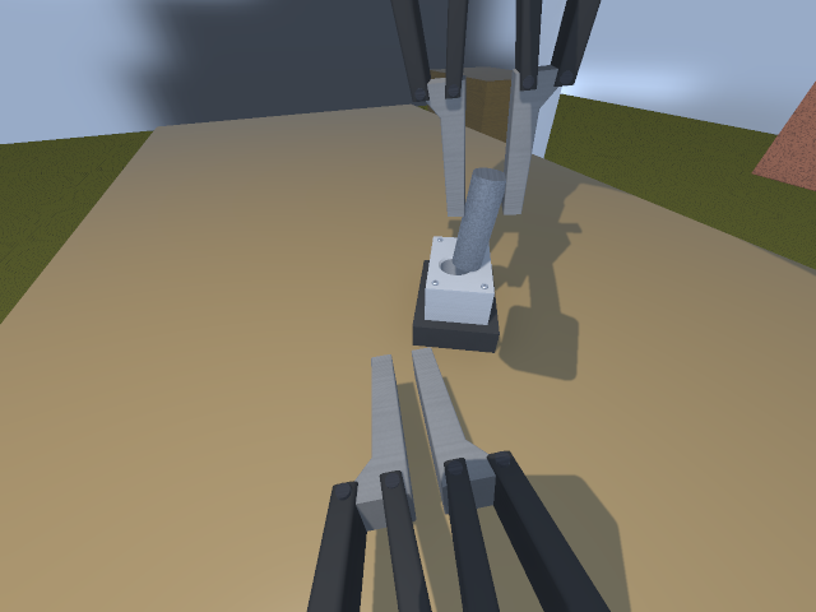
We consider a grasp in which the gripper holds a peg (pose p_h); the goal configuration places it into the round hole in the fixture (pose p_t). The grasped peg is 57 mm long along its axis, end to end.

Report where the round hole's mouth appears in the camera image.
(455,265)

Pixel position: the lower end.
(466,262)

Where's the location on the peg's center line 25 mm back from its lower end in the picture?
(475,228)

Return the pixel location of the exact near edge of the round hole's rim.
(454,273)

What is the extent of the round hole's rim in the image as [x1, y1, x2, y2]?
[440, 257, 470, 274]

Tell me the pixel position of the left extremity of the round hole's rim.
(440,263)

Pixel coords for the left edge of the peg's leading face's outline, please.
(452,260)

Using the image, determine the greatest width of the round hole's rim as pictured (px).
30 px

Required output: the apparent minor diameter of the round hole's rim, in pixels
17 px

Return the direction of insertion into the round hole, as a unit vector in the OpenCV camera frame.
[0.01, 0.75, 0.66]

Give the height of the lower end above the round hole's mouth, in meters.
0.001 m

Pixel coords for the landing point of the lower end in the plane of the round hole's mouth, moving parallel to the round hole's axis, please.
(466,264)

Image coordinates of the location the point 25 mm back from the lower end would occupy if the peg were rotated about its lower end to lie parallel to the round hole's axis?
(471,228)

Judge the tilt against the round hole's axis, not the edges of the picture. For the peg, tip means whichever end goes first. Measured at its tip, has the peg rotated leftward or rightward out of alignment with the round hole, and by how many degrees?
Leftward, 6°

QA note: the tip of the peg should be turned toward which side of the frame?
Right

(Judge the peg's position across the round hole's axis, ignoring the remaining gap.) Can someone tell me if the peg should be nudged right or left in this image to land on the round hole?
It should be nudged left.

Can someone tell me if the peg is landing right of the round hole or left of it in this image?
It's landing right of it.
